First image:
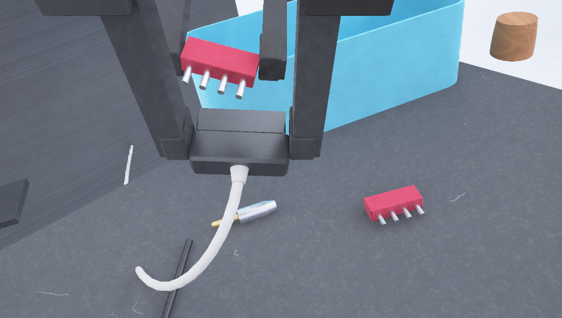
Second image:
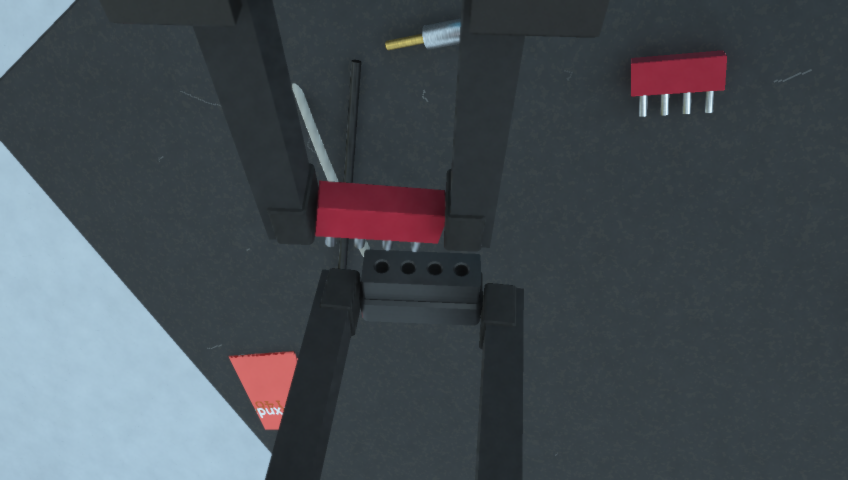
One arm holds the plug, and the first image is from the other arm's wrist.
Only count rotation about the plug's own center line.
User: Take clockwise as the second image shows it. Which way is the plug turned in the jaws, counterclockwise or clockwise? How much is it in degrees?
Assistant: counterclockwise, 6°
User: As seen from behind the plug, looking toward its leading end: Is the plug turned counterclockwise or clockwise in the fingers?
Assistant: counterclockwise
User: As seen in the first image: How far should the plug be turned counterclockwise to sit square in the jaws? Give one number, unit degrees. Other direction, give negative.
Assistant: 6
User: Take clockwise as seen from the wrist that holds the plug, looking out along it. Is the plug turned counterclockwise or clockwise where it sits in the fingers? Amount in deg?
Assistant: counterclockwise, 6°
